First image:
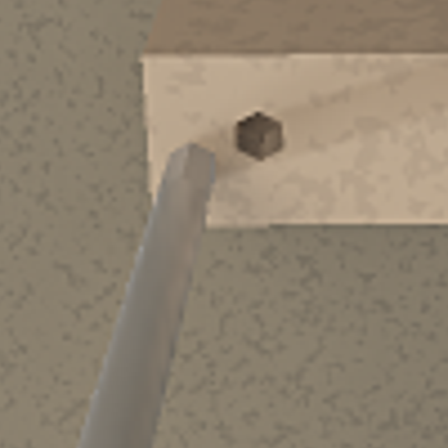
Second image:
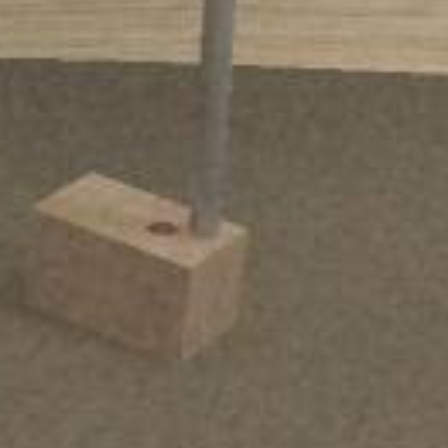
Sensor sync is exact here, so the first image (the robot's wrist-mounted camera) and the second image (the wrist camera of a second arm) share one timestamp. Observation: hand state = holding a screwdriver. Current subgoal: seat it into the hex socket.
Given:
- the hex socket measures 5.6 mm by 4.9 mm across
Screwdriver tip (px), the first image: (192, 163)
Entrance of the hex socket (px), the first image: (259, 136)
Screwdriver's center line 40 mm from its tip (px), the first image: (137, 365)
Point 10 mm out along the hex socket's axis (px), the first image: (251, 182)
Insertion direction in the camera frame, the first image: [0.02, -0.31, 0.95]
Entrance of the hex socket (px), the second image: (161, 228)
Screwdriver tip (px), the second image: (204, 233)
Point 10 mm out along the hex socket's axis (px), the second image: (167, 175)
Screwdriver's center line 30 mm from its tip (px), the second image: (215, 74)
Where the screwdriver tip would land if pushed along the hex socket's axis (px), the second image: (204, 235)
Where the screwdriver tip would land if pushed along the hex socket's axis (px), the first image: (193, 162)

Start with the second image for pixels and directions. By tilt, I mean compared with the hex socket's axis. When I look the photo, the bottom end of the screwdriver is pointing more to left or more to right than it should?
right

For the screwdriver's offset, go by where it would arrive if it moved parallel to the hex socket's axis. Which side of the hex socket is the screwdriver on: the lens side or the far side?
the lens side

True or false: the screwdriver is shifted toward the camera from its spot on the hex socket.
True

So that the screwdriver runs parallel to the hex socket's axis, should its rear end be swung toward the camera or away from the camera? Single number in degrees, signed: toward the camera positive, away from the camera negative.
-3
